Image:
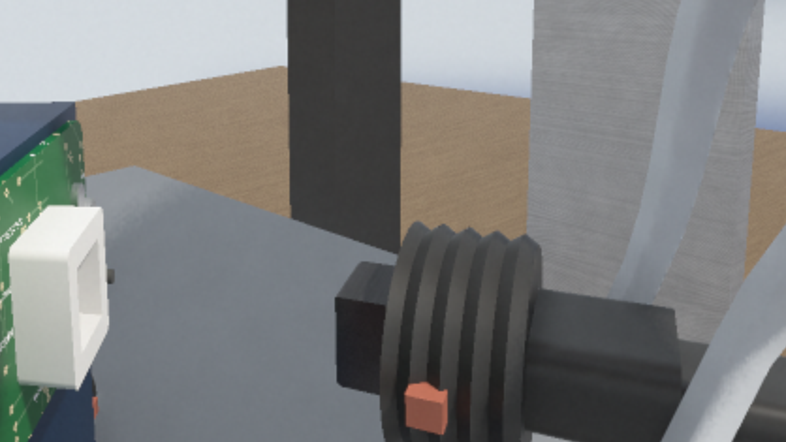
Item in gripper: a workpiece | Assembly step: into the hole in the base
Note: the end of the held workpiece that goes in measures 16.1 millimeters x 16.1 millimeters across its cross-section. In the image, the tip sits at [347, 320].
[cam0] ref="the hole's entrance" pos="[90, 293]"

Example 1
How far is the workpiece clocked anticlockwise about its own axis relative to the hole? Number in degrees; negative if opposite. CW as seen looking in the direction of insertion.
+1

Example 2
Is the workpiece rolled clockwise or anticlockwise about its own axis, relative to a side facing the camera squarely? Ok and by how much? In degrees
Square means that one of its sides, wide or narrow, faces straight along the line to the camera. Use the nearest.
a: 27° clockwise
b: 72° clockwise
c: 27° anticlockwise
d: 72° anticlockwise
c

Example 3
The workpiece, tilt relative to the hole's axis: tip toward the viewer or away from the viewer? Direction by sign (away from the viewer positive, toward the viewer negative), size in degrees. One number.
+15

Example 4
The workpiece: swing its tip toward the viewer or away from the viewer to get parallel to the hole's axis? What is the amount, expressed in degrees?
toward, 15°

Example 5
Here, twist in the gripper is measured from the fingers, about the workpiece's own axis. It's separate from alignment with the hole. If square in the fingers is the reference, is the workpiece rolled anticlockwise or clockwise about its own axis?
anticlockwise

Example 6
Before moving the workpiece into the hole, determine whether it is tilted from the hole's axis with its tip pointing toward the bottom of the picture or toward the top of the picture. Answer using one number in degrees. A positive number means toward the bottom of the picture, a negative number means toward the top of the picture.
-7

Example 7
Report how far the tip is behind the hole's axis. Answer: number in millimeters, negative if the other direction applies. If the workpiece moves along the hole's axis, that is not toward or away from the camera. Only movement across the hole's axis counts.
+0.7

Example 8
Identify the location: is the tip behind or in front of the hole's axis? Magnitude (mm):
behind, 0.7 mm
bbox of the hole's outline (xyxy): [76, 237, 102, 353]
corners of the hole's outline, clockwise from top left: [97, 237], [102, 315], [81, 353], [76, 269]
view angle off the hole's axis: 76°
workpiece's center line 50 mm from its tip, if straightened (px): [687, 344]
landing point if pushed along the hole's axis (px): [90, 302]
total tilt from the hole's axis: 17°
